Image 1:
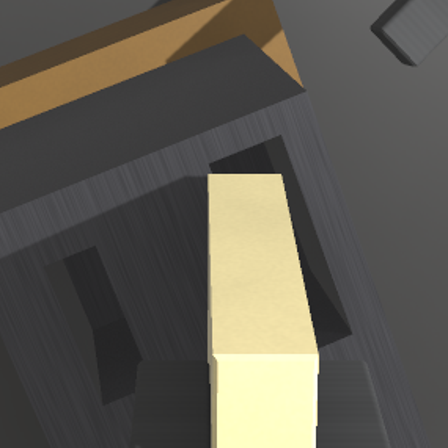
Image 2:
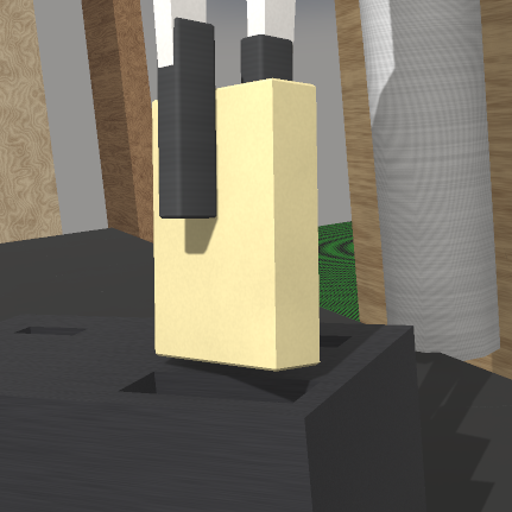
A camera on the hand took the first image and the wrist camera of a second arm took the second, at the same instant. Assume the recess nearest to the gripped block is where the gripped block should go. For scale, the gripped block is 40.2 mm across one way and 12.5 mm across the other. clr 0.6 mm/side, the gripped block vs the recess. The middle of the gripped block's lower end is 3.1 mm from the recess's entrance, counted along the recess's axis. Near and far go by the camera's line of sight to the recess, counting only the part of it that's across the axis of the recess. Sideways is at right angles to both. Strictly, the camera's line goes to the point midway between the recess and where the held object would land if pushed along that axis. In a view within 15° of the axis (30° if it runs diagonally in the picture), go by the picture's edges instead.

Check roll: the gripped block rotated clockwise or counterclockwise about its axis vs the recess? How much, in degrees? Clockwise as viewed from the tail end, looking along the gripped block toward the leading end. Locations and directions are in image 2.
clockwise, 20°
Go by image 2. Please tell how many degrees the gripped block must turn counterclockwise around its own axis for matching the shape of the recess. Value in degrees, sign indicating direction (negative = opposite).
+20
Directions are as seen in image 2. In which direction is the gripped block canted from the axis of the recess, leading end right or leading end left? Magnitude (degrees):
left, 5°
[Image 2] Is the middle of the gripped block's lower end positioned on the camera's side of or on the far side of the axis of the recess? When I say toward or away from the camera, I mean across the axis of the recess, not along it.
far side
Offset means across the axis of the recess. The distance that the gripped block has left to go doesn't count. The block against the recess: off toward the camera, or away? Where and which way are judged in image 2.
away
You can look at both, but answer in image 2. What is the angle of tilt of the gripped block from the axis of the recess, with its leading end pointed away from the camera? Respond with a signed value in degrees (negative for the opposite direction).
-8
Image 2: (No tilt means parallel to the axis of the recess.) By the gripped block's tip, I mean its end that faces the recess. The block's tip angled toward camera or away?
toward
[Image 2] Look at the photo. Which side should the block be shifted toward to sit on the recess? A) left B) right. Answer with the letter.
A
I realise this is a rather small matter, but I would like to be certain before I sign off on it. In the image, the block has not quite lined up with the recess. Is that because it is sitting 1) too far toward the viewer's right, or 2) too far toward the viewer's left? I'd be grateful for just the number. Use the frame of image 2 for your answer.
1
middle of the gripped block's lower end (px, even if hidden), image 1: [243, 279]
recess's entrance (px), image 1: [282, 251]
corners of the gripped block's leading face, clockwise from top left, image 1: [211, 175], [277, 175], [273, 377], [210, 377]
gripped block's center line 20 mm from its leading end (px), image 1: [248, 338]
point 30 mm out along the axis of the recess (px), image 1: [329, 326]
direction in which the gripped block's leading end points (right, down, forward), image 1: [0.00, -0.24, 0.97]
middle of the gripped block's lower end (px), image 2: [233, 360]
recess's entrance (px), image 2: [218, 386]
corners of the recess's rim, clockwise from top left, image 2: [117, 391], [154, 371], [321, 380], [292, 403]
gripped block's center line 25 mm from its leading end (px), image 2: [232, 245]
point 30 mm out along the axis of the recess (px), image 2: [203, 246]
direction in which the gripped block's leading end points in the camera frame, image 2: [0.01, 1.00, -0.01]
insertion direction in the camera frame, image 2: [0.08, 0.99, 0.15]
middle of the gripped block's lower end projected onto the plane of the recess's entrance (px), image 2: [235, 373]
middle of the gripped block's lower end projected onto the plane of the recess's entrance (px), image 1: [240, 272]
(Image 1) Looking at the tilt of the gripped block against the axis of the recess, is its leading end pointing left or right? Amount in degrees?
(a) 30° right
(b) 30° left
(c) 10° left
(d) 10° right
d
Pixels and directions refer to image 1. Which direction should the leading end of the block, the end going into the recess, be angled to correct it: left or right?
left
